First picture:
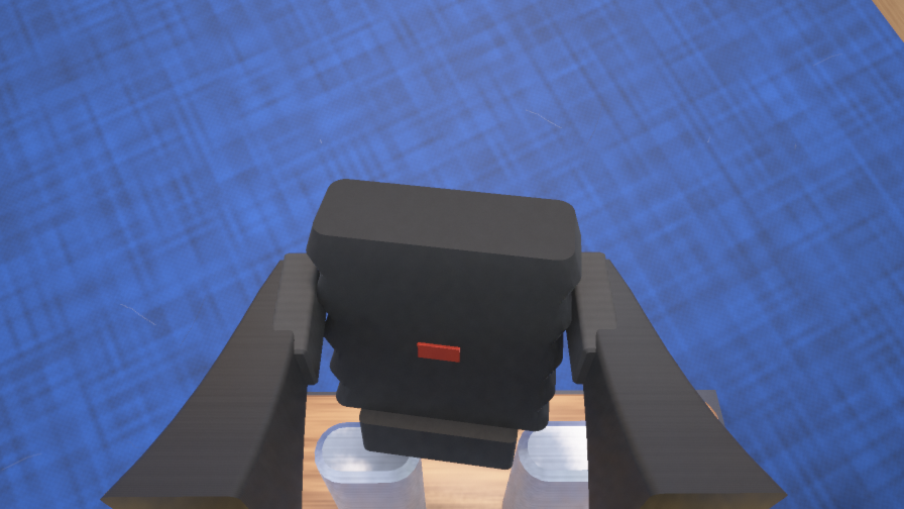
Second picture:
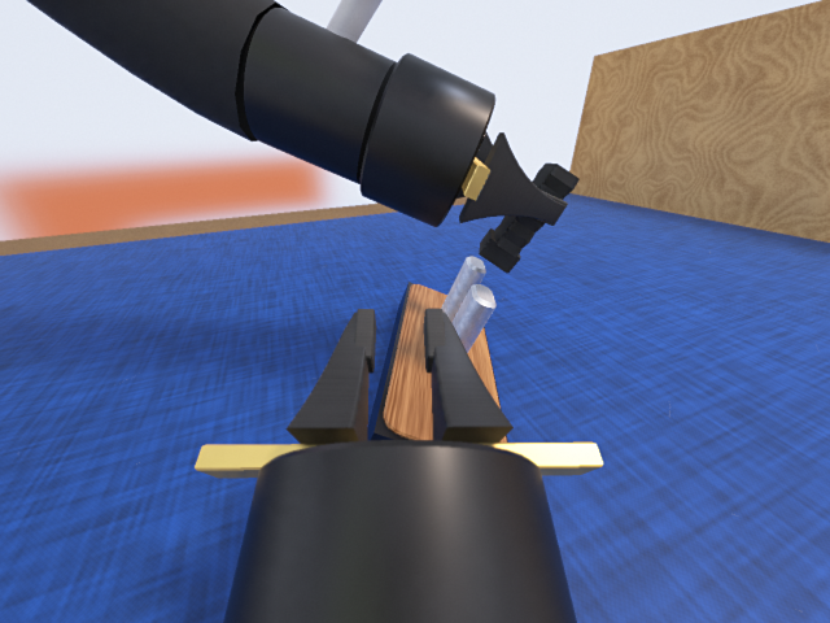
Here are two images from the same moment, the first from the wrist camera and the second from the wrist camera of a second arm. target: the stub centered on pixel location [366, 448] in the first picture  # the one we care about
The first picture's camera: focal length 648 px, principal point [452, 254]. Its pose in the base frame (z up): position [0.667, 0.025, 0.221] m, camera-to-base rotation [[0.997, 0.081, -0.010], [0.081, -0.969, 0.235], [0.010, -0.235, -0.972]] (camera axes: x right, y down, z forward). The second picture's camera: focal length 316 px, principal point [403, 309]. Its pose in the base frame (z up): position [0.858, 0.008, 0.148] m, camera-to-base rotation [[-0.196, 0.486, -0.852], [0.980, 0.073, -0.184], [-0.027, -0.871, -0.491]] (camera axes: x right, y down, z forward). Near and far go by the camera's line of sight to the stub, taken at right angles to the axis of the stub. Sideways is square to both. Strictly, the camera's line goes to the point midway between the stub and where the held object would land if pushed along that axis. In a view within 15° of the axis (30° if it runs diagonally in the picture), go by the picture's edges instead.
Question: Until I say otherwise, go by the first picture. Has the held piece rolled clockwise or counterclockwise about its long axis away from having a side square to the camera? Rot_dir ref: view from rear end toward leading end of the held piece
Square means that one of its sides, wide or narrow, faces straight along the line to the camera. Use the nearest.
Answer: Clockwise

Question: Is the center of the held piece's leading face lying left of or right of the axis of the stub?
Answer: Right

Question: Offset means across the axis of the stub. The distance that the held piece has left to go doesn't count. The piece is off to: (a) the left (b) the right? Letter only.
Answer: b

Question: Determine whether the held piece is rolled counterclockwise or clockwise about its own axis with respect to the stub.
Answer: Clockwise

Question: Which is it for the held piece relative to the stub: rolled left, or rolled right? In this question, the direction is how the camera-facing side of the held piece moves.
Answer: Left

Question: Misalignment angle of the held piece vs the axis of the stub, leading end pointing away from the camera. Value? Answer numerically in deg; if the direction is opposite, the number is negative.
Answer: -9.4

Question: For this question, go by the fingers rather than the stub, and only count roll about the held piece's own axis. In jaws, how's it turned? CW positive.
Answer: +8.5°

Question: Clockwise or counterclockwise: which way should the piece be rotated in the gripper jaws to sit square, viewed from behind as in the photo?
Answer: Counterclockwise

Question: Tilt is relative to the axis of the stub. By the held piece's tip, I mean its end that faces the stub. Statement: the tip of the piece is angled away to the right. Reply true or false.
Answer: false

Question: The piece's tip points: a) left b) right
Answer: a
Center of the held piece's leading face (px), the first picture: [443, 416]
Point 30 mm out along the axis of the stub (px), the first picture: [350, 395]
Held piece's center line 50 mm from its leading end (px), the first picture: [445, 247]
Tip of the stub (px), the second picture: [477, 262]
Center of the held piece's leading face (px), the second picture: [493, 257]
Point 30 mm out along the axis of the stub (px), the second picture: [499, 220]
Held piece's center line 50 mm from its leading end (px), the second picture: [552, 181]
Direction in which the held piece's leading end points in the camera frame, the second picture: [-0.49, 0.72, 0.48]
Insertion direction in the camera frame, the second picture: [-0.34, 0.80, 0.50]
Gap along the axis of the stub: 12 mm
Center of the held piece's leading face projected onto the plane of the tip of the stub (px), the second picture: [483, 274]
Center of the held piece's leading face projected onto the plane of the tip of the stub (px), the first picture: [444, 436]
